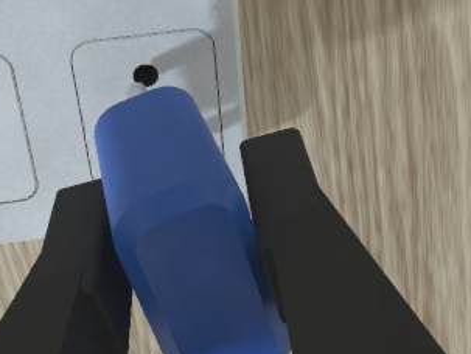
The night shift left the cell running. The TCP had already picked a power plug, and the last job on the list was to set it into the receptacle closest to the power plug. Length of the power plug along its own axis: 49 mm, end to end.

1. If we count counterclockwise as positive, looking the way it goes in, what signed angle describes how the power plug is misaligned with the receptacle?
11.5°
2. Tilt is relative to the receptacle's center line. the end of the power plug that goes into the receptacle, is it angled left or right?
left
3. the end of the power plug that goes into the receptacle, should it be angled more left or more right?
right
